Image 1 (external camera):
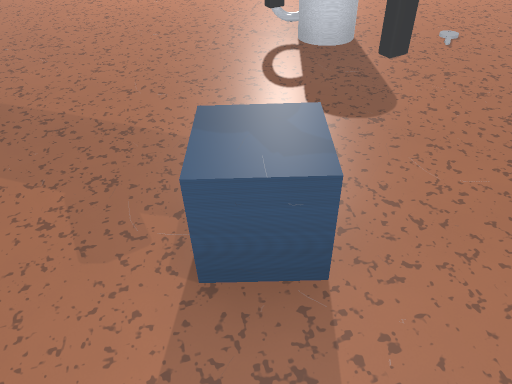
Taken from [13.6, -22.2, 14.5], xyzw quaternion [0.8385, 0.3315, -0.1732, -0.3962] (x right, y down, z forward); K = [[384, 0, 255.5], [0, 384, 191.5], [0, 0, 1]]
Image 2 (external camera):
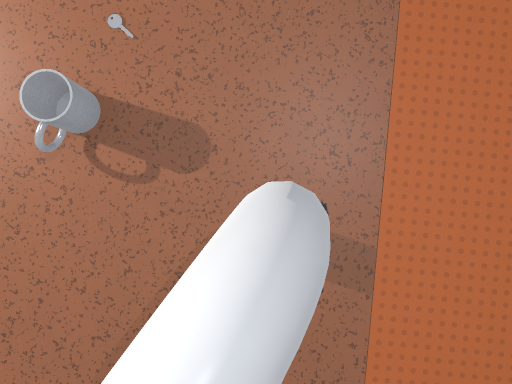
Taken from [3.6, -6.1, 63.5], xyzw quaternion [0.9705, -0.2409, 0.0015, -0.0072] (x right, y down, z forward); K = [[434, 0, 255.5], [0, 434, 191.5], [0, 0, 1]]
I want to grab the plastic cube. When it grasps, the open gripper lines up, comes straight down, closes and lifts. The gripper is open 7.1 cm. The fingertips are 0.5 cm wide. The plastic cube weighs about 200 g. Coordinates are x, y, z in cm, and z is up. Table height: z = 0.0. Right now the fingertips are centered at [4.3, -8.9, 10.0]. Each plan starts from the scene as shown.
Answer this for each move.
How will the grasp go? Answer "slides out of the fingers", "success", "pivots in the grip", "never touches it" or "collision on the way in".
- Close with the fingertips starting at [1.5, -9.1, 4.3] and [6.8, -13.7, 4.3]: success
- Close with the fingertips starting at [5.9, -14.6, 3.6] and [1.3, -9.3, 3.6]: success
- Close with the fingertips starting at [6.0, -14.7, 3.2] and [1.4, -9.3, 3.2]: success
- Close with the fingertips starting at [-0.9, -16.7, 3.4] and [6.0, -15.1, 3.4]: slides out of the fingers
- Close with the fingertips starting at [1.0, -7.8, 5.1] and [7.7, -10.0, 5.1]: slides out of the fingers
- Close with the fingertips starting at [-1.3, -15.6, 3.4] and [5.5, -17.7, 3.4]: never touches it
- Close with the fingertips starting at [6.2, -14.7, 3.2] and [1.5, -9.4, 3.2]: success
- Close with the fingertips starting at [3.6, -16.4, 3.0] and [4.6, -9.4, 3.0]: collision on the way in
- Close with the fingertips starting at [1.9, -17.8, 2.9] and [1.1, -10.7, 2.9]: collision on the way in
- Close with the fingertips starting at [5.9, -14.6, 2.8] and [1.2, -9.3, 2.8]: success
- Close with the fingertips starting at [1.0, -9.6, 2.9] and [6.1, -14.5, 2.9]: success
